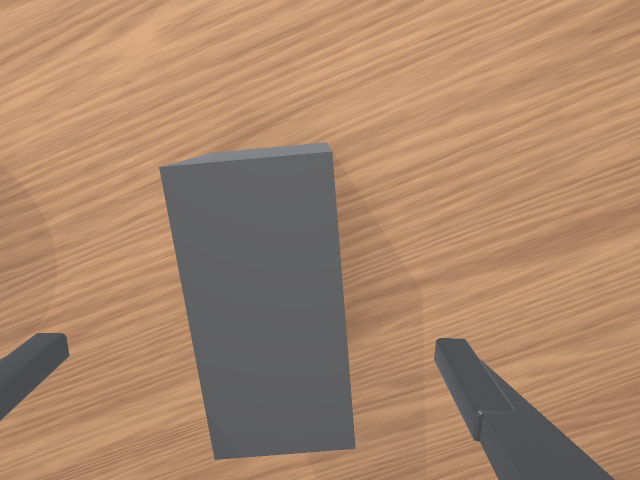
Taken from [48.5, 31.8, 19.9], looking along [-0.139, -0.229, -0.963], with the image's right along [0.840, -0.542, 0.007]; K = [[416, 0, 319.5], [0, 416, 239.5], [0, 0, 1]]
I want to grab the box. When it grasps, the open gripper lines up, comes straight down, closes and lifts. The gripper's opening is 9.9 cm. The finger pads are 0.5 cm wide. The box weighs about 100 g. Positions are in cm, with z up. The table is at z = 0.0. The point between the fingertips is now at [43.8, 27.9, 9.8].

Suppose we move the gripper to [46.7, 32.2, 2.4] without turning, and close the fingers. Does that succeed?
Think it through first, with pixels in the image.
Open fingertips: [154, 139] and [395, 144]
Their height above the table: 2.4 cm
Way in: clear.
The fingers overlap it by 4.5 cm from their tips.
They only catch its edge, so the first finger pushes it aside.
Answer: No
